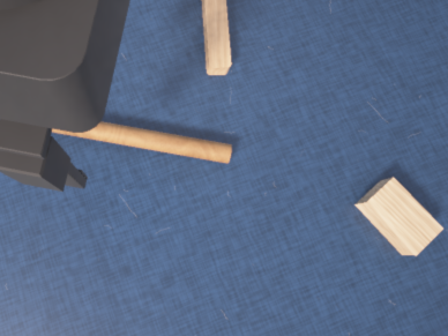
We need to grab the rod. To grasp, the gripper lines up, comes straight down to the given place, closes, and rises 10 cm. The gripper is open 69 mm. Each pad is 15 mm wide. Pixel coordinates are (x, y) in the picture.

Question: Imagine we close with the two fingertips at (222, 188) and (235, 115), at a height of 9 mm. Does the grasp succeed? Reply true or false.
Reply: true
